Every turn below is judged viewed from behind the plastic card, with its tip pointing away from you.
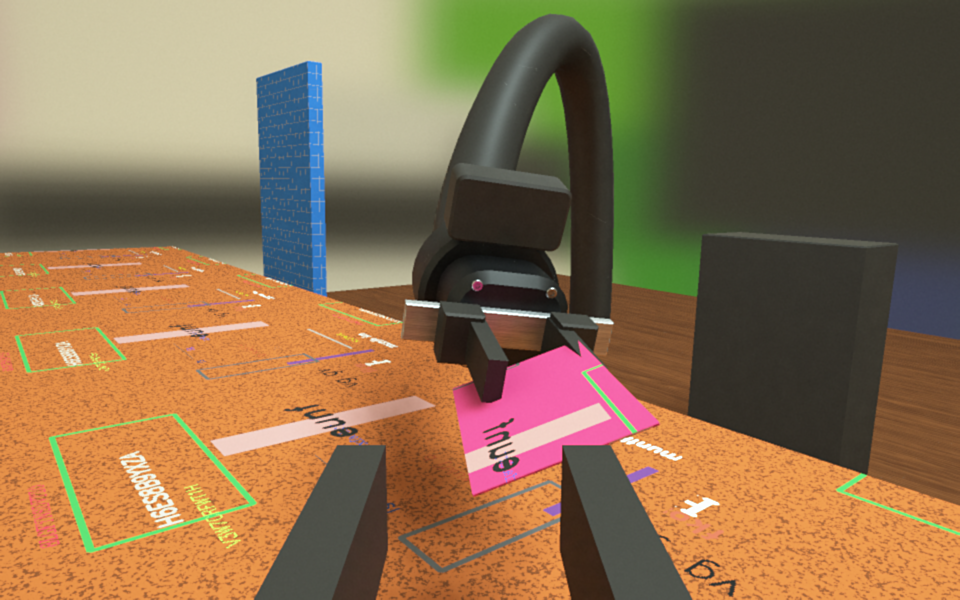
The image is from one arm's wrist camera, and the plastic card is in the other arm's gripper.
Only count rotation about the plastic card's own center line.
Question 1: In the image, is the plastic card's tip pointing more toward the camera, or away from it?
toward
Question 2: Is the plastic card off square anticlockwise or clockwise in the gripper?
clockwise
